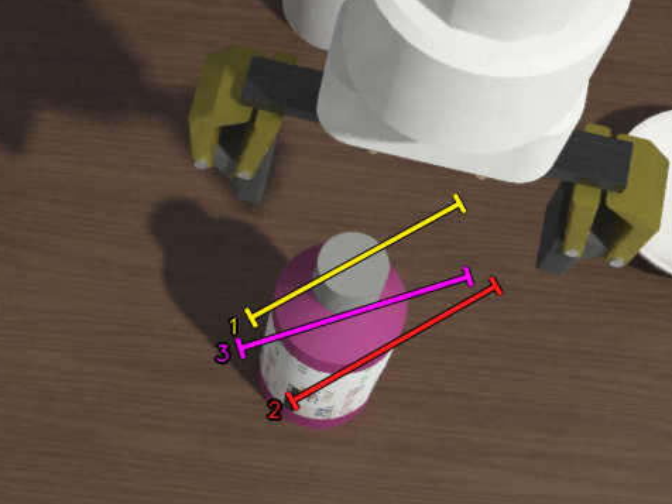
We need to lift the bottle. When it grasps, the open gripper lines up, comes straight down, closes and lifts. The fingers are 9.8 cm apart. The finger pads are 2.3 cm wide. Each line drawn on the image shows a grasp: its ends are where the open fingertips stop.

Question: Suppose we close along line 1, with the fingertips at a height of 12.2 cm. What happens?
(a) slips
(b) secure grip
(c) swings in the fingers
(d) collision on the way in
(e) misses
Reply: b
